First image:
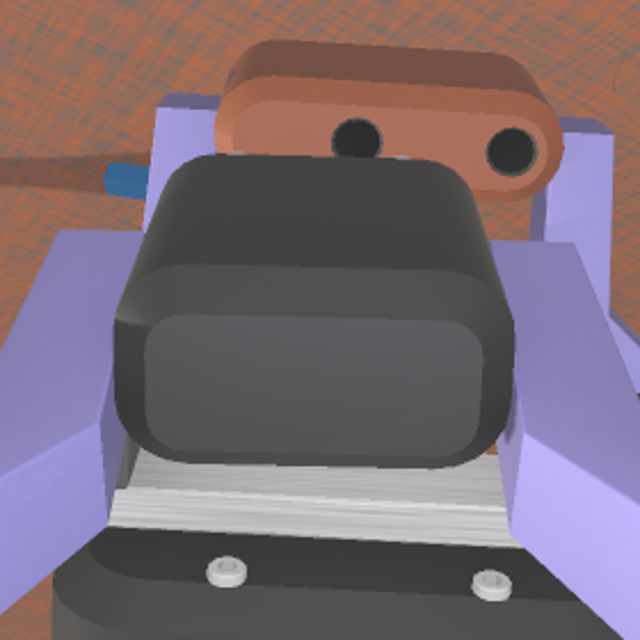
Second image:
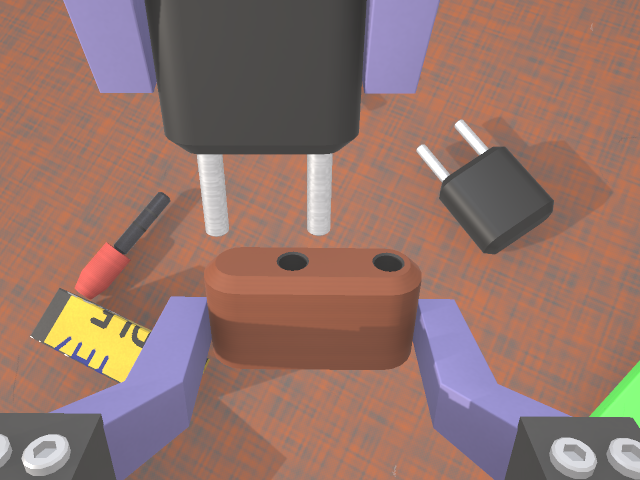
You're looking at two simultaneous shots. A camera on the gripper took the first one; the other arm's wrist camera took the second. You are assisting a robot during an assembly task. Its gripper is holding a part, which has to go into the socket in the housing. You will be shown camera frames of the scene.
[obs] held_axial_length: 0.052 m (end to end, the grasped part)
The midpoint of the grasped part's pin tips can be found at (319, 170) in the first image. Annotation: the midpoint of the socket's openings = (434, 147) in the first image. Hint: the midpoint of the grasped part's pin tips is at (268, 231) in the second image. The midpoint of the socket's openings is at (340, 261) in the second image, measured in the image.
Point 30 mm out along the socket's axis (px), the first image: (458, 238)
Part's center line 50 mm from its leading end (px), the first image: (313, 374)
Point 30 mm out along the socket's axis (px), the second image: (347, 117)
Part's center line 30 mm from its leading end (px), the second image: (261, 72)
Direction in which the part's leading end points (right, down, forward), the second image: [-0.02, 0.83, 0.56]
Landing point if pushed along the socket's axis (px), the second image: (269, 264)
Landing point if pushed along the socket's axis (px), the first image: (319, 150)

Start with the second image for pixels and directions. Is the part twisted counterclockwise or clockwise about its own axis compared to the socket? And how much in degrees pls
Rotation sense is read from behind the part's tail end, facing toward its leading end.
Counterclockwise, 2 degrees

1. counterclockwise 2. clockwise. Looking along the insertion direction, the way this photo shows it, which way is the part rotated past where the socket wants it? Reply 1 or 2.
1

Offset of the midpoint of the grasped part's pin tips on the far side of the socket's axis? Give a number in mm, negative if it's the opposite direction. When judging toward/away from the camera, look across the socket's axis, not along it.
-1.0

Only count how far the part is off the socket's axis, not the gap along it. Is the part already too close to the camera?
Yes
